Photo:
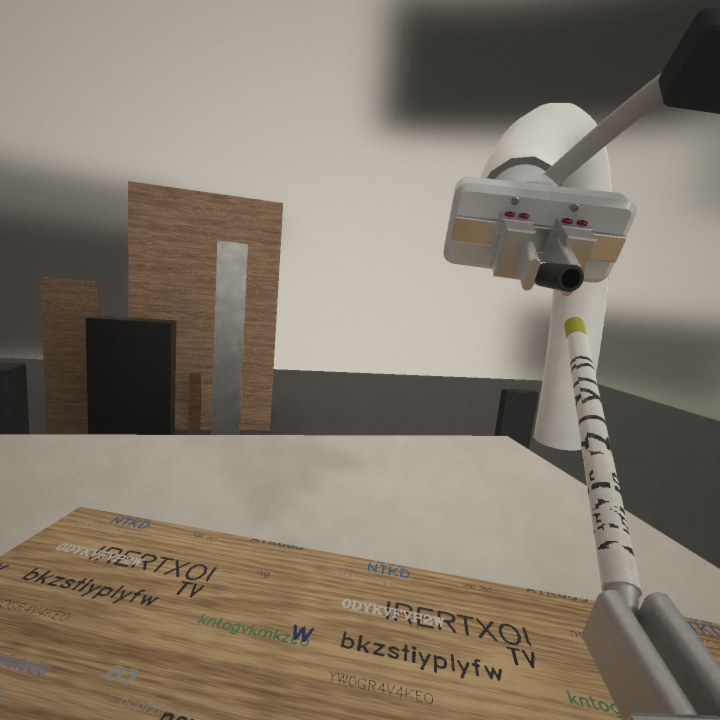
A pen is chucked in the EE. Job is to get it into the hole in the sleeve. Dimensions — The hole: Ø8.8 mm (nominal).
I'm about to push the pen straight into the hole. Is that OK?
No. Swing the pen's tail end 24.4° toward the top of the picture and 14.2° further from the camera, pivoting on its leading end. Shift the pen 19 mm toward the top of the picture and 7 mm nearer to the camera. Then guide it straight in.
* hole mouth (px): (570, 278)
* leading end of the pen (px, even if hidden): (574, 323)
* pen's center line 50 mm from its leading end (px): (585, 391)
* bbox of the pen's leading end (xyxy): [566, 317, 581, 329]
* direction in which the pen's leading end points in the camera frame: [0.31, -0.57, 0.76]
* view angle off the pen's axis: 30.8°
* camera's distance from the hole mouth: 21.7 cm
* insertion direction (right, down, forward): [0.00, -0.27, 0.96]
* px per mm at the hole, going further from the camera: 2.1
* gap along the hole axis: 4 mm
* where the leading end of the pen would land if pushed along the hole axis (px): (570, 322)
